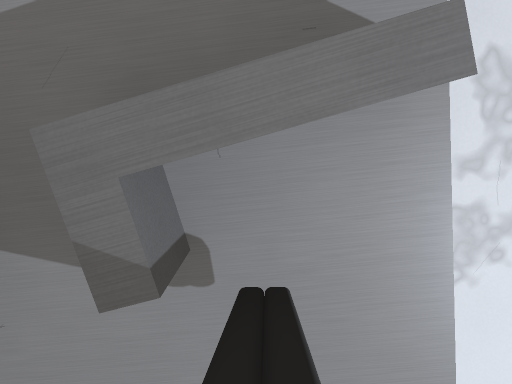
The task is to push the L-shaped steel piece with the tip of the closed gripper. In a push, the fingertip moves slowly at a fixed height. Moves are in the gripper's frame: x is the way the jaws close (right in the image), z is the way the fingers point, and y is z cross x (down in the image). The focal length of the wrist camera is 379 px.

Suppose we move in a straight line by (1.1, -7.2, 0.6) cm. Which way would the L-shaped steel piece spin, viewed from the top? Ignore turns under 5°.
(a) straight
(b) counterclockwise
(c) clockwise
b

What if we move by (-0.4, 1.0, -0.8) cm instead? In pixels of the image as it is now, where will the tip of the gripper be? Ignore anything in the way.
(248, 355)
